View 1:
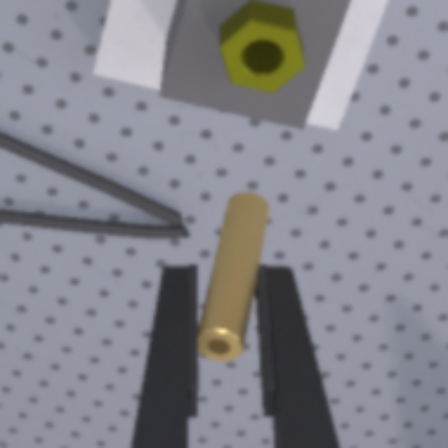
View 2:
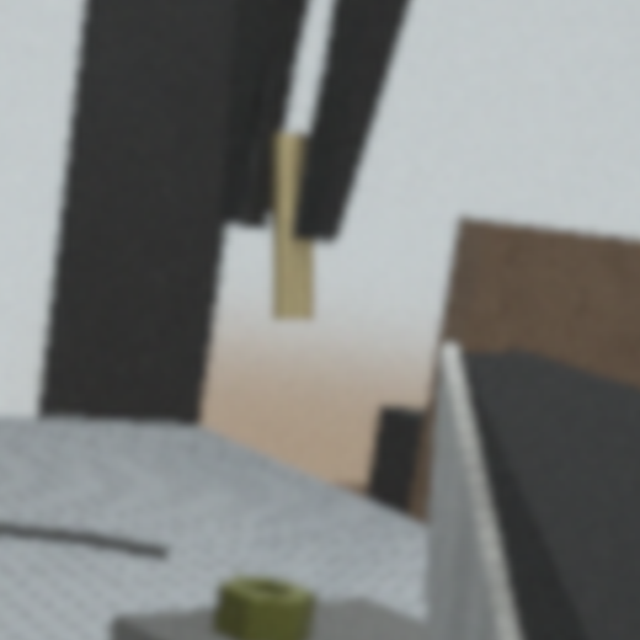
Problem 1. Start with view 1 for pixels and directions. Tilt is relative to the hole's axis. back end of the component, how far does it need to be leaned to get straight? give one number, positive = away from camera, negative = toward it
-3°
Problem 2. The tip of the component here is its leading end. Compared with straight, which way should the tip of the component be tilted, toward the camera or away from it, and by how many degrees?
Away from the camera, 3°
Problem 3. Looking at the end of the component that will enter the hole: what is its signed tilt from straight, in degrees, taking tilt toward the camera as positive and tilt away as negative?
3°
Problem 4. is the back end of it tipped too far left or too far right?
left
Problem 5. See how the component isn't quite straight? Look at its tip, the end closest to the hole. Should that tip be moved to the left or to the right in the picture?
Left
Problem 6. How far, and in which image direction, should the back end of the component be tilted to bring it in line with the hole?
8° to the right
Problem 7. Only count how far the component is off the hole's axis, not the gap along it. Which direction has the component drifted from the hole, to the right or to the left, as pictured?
It has drifted to the left.
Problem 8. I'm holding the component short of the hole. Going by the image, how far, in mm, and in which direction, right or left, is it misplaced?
2.8 mm, left
